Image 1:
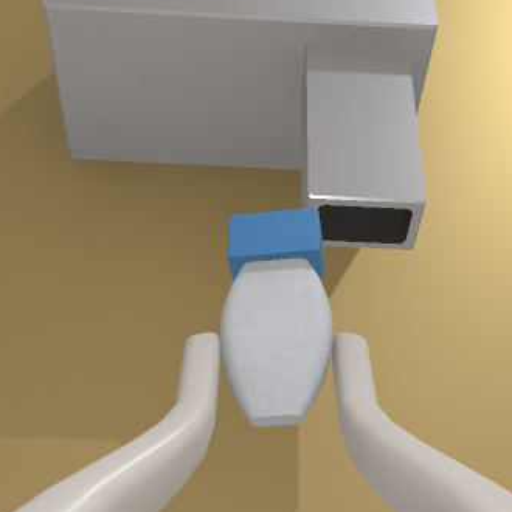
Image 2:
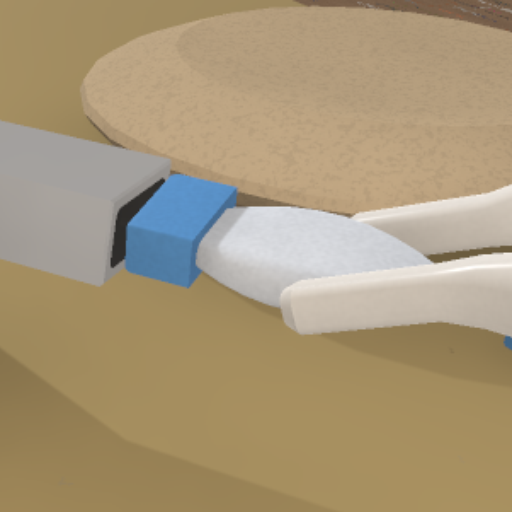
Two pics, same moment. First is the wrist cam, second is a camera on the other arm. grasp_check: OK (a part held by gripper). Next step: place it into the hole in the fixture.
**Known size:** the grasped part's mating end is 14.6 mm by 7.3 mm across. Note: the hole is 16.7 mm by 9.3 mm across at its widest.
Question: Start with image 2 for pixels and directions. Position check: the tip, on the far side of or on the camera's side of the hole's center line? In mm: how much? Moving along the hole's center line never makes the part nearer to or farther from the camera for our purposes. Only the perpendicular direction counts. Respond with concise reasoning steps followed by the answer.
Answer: Image 2: tip at (148, 221), hole at (137, 222)
Image 1: tip at (276, 225), hole at (362, 224)
Let g be the gap along the axis, d the offset away from image 2's camera, and s the offset downward in image 2
s ≈ -0.5 mm
In image 2 it looks 1.3 mm out along the axis: 0.94 g + 0.34 d = 1.3
In image 1 it looks -14.2 mm across the axis (right is positive): 0.83 d - 0.55 s = -14.2
Solving: g = 7.7 mm, d = -17.4 mm
So: camera's side, 17.4 mm
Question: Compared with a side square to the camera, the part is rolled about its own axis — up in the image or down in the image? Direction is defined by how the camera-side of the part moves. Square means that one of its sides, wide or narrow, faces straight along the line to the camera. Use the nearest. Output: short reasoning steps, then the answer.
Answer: Across its tip, its midline runs from (147, 243) to (150, 198)
Square to the camera, that would run from (141, 246) to (156, 195)
So it's rolled about 34° down in the image
So: down
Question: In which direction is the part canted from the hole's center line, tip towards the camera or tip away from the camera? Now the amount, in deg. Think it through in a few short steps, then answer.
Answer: If it were straight, the part would be seen about 70° from end-on
It's seen about 71° from end-on
Its tail end leans 71 - 70 = 1° away from the camera, so its tip points towards the camera
So: towards, 1 degree
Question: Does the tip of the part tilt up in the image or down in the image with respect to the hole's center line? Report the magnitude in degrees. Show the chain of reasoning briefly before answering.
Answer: Tip at (148, 221)
20 mm back along its center line: (294, 257)
If it were straight, that would be at (294, 258)
The difference has a component of 0.8 px up in the image
At about 8.17 px/mm, that's 0.8 / 8.17 = 0.1 mm
Its tail end leans asin(0.1 / 20) = 0° that way
So: 0 degrees
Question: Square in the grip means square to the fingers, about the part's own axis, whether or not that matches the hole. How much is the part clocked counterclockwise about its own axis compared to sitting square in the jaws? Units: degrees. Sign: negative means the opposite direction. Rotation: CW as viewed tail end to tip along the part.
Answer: +7
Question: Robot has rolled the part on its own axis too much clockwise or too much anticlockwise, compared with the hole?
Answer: anticlockwise
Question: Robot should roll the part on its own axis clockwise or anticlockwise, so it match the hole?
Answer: clockwise
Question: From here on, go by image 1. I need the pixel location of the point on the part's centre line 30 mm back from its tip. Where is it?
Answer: (276, 379)
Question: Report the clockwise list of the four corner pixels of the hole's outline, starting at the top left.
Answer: (318, 204), (413, 209), (404, 244), (313, 240)
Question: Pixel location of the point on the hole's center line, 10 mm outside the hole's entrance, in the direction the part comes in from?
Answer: (365, 268)
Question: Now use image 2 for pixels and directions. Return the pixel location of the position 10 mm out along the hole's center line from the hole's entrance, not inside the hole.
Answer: (202, 238)
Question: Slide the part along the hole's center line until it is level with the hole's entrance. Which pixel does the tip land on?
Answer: (96, 208)
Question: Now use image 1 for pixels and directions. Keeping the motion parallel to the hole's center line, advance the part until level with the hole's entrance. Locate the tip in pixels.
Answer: (276, 191)
